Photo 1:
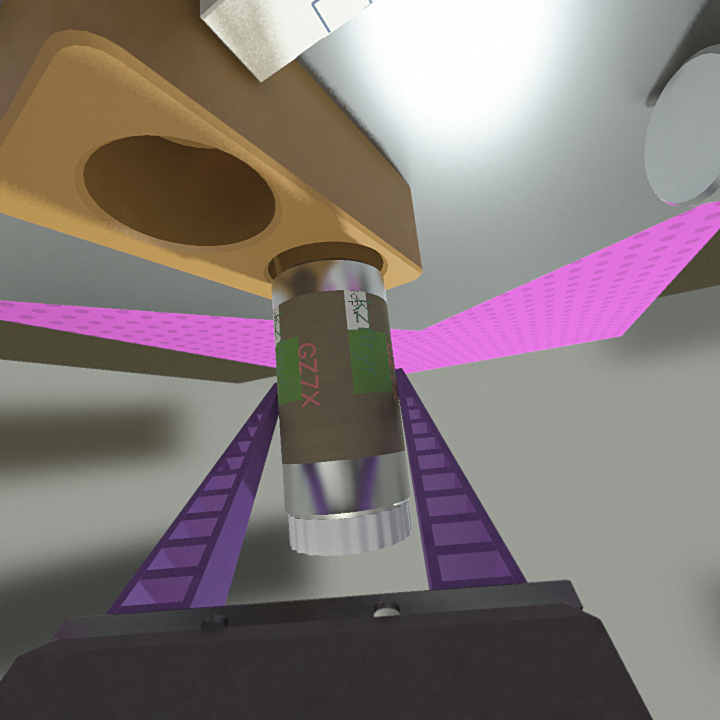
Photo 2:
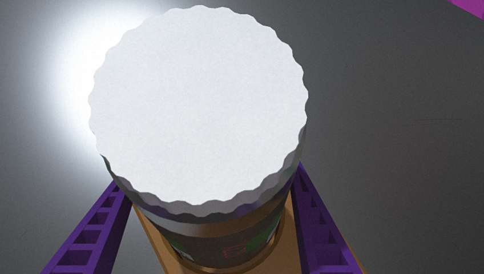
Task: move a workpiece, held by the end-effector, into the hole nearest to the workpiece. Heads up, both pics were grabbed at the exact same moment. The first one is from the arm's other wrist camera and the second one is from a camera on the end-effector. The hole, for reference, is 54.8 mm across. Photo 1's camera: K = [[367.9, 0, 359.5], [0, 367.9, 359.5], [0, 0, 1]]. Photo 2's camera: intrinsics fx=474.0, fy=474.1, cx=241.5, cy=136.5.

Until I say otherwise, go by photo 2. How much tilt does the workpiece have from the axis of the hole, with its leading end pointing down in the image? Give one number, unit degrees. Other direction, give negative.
0

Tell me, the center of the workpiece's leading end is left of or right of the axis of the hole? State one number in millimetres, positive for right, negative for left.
-0.2

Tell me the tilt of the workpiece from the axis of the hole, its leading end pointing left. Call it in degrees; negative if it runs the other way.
0

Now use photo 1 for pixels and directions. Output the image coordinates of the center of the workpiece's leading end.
(328, 282)

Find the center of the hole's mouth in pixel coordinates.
(326, 273)

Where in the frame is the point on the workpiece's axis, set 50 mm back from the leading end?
(337, 386)

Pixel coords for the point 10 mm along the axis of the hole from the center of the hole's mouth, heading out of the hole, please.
(328, 293)

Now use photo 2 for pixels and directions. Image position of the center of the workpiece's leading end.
(220, 208)

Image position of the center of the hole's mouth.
(221, 211)

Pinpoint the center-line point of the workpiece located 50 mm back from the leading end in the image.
(213, 176)

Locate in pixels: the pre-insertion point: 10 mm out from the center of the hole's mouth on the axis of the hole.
(220, 206)

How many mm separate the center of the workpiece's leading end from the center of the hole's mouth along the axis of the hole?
4.5 mm

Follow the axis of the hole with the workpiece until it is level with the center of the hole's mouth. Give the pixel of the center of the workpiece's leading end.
(220, 210)

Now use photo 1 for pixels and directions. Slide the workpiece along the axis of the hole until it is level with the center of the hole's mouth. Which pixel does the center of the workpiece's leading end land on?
(327, 273)
